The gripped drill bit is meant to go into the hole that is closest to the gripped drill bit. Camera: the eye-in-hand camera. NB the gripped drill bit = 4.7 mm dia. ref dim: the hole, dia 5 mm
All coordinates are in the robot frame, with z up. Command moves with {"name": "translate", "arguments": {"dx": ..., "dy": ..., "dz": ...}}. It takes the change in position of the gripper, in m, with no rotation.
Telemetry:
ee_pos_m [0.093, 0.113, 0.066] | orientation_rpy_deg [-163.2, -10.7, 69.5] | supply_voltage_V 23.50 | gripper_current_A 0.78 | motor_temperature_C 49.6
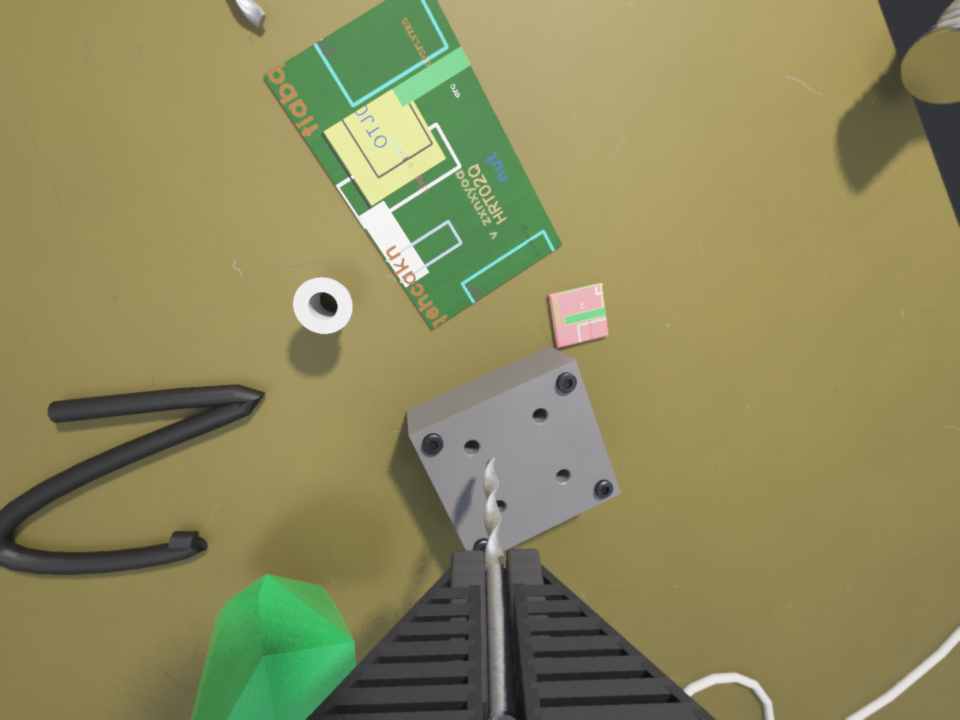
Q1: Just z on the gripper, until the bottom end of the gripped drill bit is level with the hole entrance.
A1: {"name": "translate", "arguments": {"dx": 0.000, "dy": 0.000, "dz": -0.012}}
